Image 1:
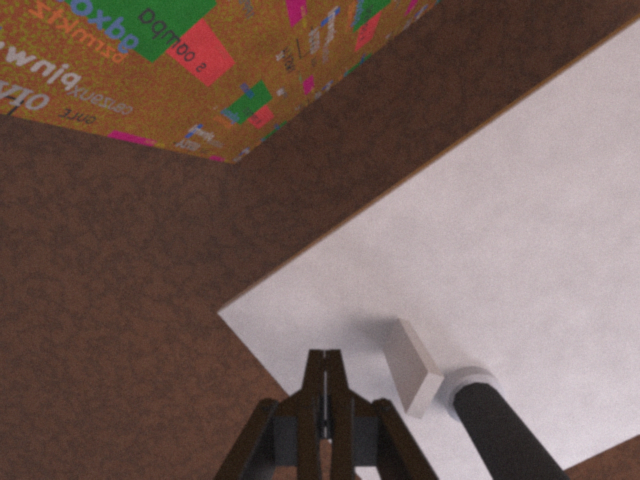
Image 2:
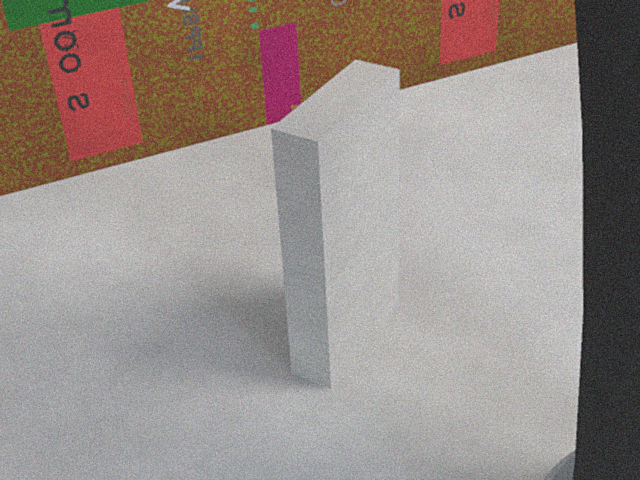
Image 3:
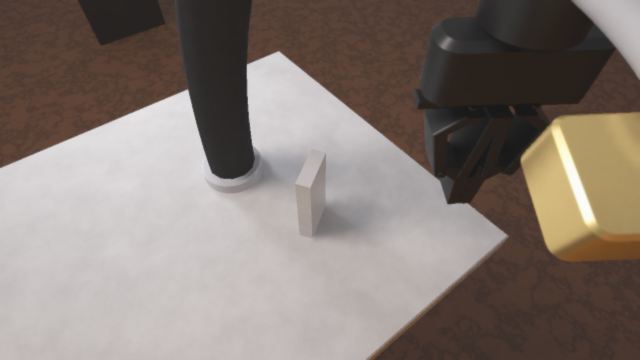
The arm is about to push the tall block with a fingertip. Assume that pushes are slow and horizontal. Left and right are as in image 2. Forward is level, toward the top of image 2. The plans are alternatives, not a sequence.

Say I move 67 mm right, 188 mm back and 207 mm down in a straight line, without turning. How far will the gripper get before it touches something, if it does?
About 202 mm

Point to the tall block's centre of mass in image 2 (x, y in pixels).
(342, 228)

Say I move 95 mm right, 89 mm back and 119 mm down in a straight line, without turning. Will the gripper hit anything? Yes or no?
No

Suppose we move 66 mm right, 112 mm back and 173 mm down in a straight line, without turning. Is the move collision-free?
No
